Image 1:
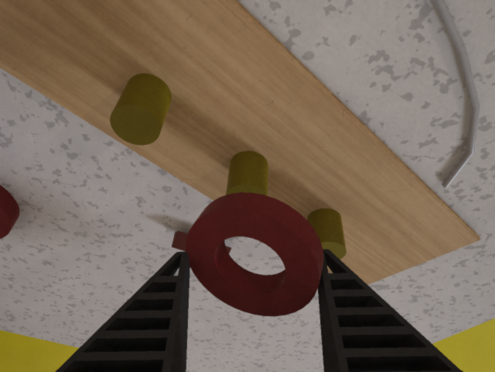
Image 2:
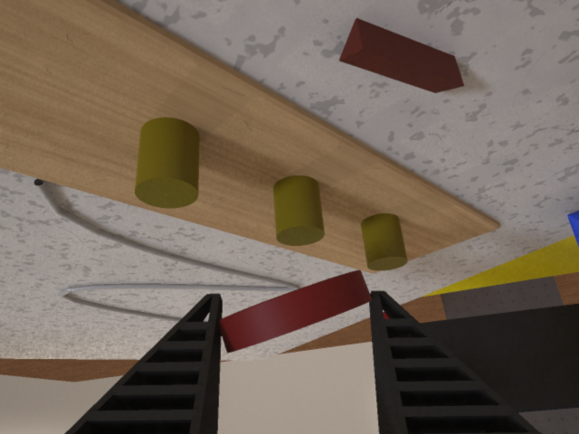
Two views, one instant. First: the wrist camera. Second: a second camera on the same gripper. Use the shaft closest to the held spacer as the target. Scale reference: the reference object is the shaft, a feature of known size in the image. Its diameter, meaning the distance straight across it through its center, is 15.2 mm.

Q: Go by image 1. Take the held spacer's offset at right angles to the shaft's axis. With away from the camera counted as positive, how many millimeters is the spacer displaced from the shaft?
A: 2 mm
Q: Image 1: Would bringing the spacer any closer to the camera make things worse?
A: No
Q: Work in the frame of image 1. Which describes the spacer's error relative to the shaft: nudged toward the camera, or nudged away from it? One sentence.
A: It's nudged away from the camera.
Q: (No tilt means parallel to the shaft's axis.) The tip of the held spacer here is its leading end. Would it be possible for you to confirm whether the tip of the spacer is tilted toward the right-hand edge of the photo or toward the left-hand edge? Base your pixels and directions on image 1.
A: It is tilted toward the right-hand edge.
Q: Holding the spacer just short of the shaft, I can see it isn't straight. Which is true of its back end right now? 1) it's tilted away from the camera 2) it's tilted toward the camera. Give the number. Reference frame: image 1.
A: 2
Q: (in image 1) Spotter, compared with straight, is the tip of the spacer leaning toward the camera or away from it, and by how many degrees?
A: Away from the camera, 13°
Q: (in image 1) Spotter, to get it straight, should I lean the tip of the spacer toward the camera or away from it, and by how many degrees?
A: Toward the camera, 13°
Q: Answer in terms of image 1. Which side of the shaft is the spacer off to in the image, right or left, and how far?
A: Right, 5 mm
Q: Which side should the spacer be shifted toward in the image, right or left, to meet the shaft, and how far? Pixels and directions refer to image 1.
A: Left, 5 mm
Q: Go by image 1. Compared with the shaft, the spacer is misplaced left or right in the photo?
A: Right
